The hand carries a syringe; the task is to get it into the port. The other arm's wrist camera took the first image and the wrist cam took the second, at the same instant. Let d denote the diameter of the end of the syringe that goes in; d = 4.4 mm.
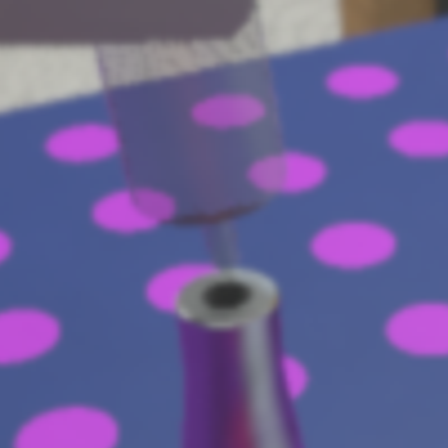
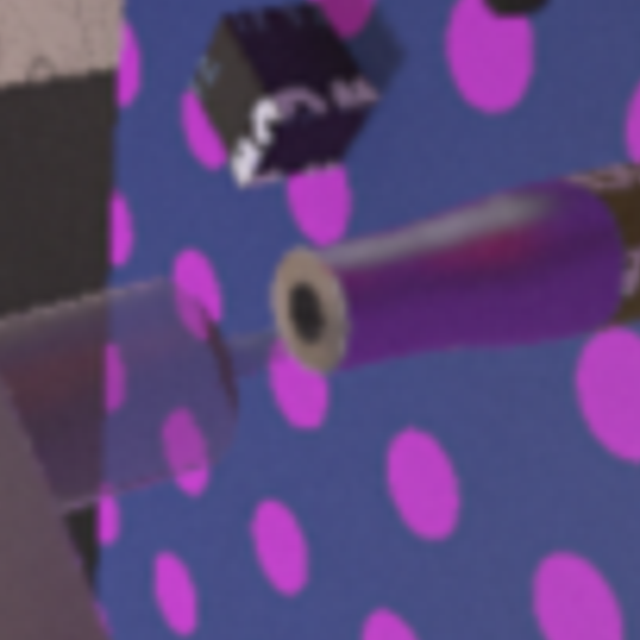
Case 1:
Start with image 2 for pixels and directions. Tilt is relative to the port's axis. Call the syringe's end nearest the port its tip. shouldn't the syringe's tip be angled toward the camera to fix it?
yes
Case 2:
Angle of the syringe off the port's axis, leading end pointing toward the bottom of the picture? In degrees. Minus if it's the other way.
-3.1
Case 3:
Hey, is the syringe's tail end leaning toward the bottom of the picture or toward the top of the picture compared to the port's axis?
Down
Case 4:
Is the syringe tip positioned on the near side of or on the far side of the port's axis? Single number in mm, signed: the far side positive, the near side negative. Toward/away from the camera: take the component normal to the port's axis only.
4
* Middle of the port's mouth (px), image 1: (226, 295)
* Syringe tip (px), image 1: (226, 263)
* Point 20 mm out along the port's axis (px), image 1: (212, 149)
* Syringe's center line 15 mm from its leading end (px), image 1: (204, 158)
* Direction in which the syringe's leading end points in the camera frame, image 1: [0.08, 0.80, 0.59]
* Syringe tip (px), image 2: (276, 345)
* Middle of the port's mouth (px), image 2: (306, 312)
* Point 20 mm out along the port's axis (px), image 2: (124, 351)
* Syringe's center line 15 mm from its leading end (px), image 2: (150, 381)
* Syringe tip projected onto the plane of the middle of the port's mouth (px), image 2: (292, 342)
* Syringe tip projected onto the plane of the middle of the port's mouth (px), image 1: (227, 275)
